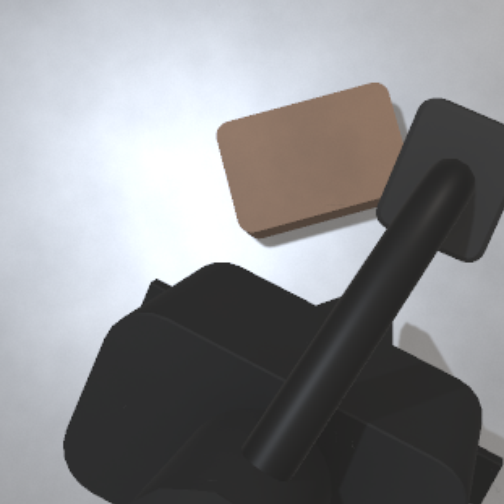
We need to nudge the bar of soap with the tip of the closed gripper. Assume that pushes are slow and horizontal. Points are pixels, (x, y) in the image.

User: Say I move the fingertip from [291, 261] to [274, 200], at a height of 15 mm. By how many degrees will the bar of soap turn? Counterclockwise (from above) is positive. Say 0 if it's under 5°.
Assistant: -17

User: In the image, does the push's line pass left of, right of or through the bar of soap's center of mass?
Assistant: Left of it

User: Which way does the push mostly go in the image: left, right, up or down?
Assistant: up
